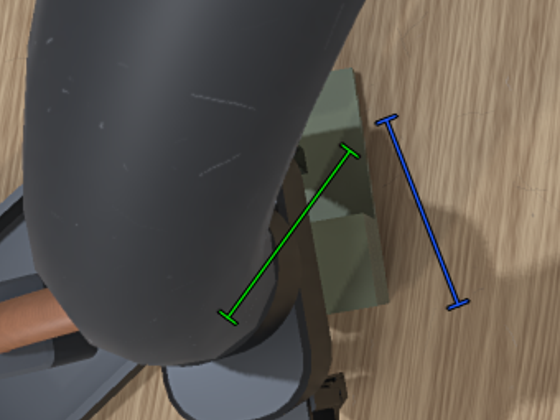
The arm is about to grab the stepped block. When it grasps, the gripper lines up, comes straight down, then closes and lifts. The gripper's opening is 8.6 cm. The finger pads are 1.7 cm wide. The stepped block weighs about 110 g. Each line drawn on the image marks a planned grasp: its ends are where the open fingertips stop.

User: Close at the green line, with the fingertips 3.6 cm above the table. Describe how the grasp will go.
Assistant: It slips out as the fingers close.
